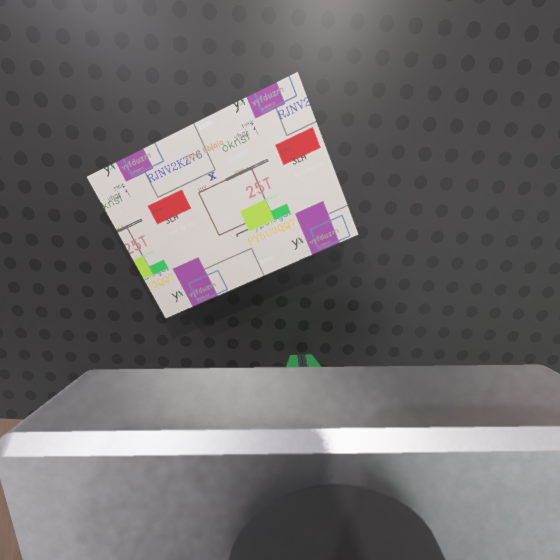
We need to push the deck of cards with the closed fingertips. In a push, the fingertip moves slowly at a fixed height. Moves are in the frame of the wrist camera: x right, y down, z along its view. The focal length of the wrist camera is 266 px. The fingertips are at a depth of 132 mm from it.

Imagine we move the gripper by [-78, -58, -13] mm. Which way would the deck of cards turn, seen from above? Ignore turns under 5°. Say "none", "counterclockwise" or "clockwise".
clockwise
